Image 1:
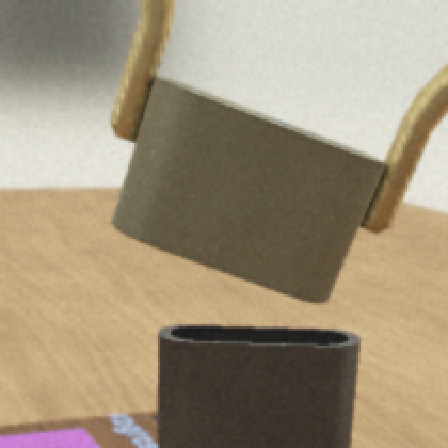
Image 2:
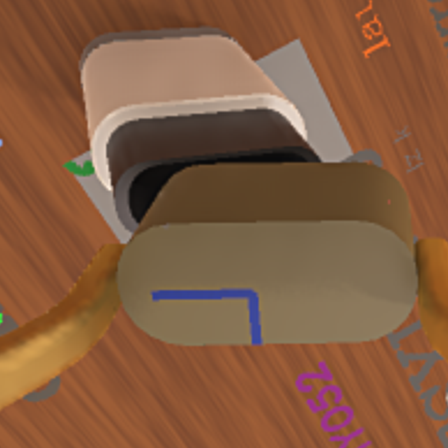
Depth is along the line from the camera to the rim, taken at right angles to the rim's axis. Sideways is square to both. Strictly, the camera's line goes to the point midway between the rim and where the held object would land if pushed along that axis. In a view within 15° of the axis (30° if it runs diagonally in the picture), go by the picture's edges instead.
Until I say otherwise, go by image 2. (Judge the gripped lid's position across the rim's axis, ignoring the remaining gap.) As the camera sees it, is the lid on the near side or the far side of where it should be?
the far side

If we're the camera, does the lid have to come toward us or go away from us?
toward us

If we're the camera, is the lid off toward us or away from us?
away from us

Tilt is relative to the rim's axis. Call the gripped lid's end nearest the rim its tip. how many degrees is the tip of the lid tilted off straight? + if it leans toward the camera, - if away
-8.5°

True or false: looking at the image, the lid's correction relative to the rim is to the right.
False

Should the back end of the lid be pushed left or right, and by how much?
Right, 16.3°

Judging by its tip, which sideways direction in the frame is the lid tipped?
Right

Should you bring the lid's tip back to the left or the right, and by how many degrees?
The left, 16.3°
